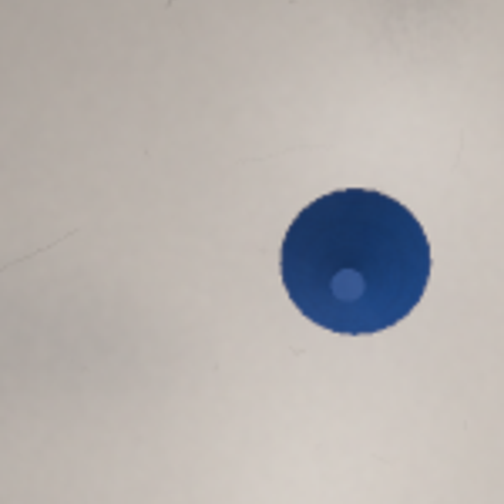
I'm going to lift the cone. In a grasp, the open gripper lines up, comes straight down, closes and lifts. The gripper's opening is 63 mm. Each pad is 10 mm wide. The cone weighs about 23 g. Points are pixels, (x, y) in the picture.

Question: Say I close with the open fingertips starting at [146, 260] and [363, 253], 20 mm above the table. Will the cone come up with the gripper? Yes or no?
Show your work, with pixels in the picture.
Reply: Way in: a finger hits the cone at [364, 280].
Answer: No
